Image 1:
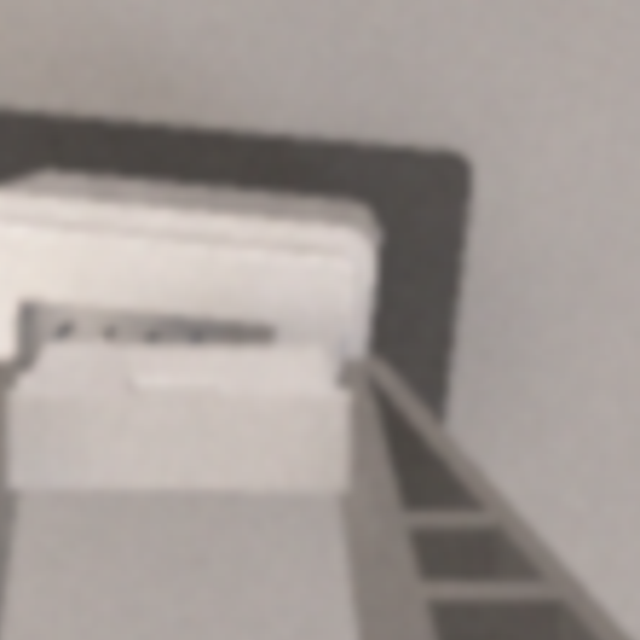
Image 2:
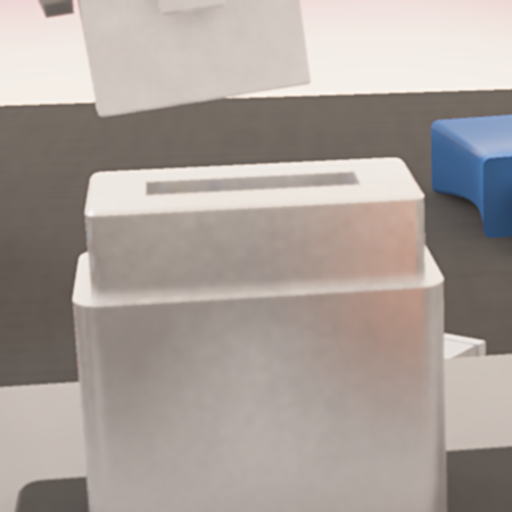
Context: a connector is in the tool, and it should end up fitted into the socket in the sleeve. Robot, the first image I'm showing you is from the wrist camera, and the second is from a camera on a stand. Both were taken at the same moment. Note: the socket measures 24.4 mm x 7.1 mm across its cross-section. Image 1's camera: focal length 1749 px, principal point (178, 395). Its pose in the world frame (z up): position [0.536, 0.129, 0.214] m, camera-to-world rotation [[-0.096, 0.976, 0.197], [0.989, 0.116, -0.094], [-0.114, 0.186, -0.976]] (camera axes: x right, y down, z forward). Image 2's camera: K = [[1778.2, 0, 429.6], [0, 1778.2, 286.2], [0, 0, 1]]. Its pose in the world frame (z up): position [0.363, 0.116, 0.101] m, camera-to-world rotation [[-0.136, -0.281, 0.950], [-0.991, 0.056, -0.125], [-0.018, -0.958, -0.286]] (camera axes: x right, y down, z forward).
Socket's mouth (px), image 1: (142, 349)
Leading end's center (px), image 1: (183, 382)
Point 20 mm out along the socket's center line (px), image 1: (109, 388)
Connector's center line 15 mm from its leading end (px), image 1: (180, 420)
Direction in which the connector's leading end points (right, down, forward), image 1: [0.02, -0.20, 0.98]
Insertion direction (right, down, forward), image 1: [0.11, -0.19, 0.98]
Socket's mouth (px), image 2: (252, 183)
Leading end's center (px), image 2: (203, 96)
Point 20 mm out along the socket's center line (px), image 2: (244, 9)
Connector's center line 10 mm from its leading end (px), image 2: (189, 8)
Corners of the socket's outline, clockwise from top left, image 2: (145, 181), (354, 171), (361, 184), (145, 195)
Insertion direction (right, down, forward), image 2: [0.02, 0.96, 0.29]
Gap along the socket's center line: 10.2 mm
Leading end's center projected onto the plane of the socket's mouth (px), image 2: (208, 184)
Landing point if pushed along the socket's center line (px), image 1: (195, 362)

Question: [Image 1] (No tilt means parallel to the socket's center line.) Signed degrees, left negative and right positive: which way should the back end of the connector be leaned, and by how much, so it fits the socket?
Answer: -5.6°

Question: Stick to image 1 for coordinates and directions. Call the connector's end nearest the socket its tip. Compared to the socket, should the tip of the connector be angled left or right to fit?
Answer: Right.

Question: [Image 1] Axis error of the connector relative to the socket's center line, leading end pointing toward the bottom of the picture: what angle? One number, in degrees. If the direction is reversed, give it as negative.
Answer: -0.9

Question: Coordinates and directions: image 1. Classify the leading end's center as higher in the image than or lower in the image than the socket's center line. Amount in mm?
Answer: 1.2 mm lower

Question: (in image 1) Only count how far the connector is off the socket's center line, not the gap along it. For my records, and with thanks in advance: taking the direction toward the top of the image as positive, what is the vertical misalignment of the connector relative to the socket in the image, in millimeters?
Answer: -1.2 mm

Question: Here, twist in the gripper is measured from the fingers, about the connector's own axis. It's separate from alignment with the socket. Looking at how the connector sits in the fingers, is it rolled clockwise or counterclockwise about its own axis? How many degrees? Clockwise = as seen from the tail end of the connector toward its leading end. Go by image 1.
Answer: 0.1° clockwise

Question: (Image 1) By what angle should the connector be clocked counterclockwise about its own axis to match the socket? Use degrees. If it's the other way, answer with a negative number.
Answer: -4.8

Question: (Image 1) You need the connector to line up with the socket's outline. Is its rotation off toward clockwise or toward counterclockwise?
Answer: It's off toward counterclockwise.
